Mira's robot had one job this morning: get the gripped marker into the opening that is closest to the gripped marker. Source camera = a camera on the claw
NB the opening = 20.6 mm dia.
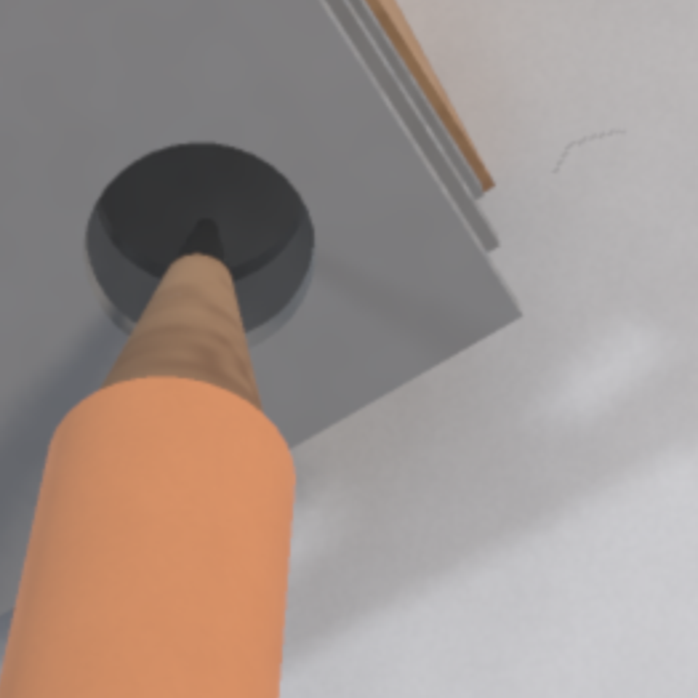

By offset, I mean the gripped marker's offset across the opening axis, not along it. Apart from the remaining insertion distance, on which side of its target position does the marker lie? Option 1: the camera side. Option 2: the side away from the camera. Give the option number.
1

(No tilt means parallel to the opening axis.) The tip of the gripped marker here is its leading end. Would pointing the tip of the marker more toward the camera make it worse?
Yes

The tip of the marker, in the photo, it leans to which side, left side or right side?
right
